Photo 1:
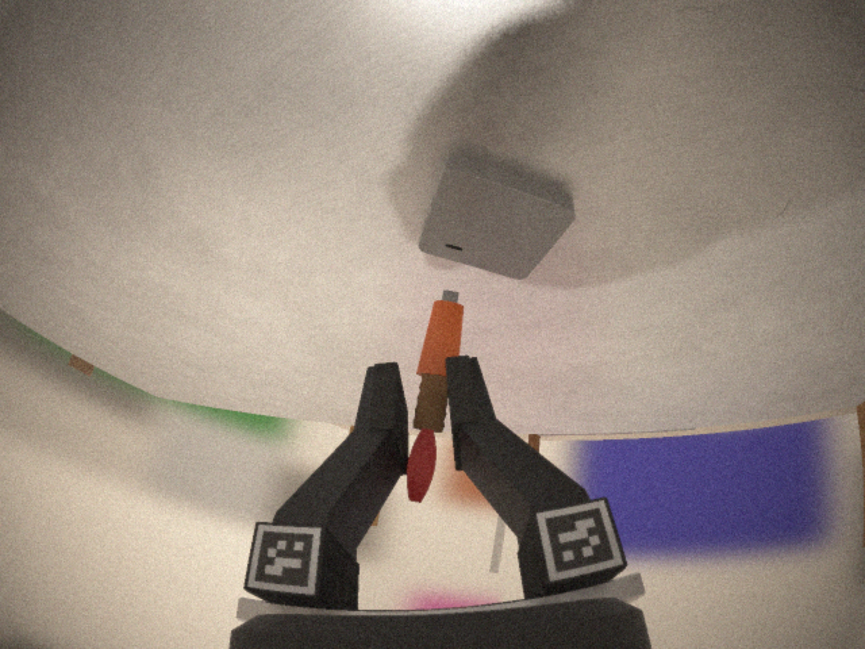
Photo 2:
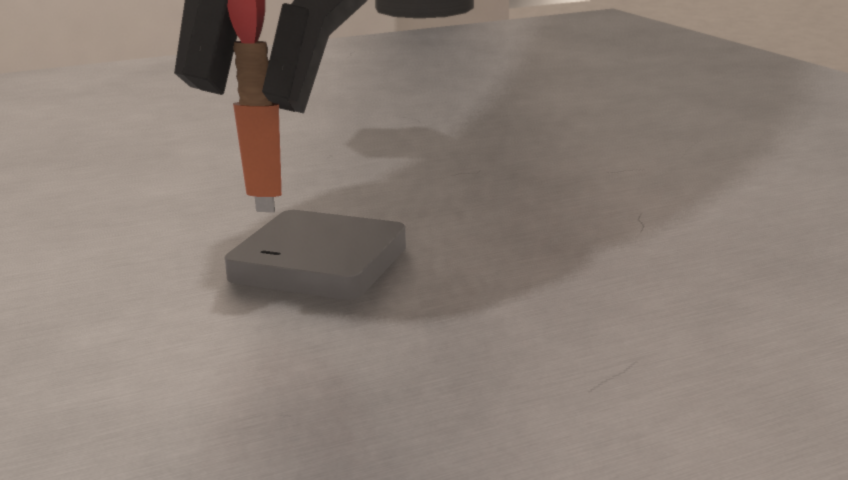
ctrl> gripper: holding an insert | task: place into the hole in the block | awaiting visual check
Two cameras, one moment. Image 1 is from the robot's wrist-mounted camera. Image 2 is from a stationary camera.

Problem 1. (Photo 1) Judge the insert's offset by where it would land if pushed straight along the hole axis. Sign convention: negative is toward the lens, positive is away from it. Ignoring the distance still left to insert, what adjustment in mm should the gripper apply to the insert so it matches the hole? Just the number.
-5.4

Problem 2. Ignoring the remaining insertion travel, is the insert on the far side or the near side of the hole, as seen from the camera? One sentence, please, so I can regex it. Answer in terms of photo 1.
It is on the far side.

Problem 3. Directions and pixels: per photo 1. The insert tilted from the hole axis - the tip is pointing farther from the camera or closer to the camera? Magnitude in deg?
0°

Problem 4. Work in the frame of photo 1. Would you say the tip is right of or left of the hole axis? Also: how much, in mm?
right, 1.5 mm

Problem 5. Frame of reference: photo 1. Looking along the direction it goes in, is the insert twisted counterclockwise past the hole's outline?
Yes.

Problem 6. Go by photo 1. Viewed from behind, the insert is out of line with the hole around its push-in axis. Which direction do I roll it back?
Clockwise
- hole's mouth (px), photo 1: (454, 247)
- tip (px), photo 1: (451, 291)
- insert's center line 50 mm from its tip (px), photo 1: (427, 432)
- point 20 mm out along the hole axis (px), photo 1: (446, 293)
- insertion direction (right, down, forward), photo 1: [0.16, -0.88, 0.44]
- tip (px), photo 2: (265, 211)
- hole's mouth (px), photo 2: (270, 252)
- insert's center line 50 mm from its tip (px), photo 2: (250, 39)
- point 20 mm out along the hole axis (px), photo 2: (265, 190)
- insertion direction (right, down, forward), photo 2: [0.02, 0.92, 0.39]
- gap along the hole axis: 15.6 mm
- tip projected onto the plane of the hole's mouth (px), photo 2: (269, 260)
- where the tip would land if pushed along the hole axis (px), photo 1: (456, 256)
